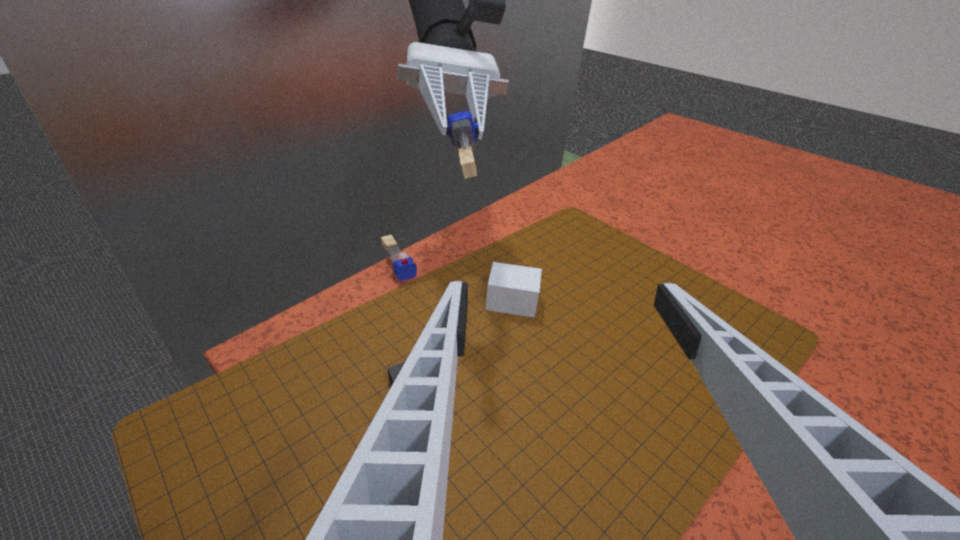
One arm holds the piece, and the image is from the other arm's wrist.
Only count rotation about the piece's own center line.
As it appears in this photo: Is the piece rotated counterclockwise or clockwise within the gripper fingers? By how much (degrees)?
counterclockwise, 22°

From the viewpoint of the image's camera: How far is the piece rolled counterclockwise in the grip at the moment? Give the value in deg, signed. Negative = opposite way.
22

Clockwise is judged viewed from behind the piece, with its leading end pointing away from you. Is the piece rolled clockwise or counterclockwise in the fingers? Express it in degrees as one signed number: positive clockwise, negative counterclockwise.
22
